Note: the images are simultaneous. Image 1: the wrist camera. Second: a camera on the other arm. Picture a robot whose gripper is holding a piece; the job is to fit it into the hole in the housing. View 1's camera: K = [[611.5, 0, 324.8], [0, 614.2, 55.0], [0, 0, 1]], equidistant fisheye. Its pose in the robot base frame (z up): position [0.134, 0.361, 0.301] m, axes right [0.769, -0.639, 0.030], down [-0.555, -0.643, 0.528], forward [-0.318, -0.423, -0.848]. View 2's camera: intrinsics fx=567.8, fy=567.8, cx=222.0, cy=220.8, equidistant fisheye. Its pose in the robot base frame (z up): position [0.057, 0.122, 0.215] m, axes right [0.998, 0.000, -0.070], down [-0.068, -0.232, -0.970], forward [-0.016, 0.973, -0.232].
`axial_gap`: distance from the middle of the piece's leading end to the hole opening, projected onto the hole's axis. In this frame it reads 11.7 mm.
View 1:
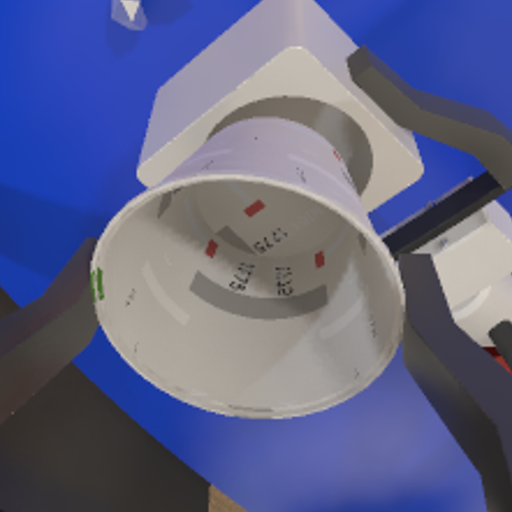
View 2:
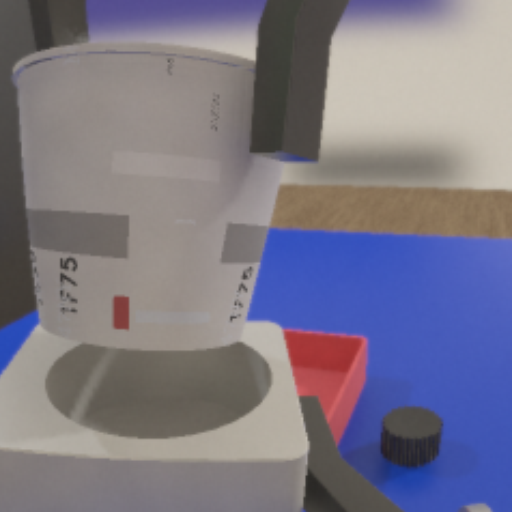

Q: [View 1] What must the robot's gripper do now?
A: Swing the piece's back end 6° right and 14° away from the camera, pivoting on its leading end. Shift the piece 6 mm right. Then push it straight in.
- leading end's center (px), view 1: [270, 191]
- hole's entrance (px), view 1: [286, 168]
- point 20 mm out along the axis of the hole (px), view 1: [289, 208]
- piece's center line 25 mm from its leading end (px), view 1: [261, 231]
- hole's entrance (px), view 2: [158, 373]
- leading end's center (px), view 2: [141, 328]
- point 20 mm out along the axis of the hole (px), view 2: [154, 304]
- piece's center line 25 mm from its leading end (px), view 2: [146, 234]
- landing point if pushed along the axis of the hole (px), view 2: [143, 366]
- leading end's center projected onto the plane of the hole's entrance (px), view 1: [269, 169]
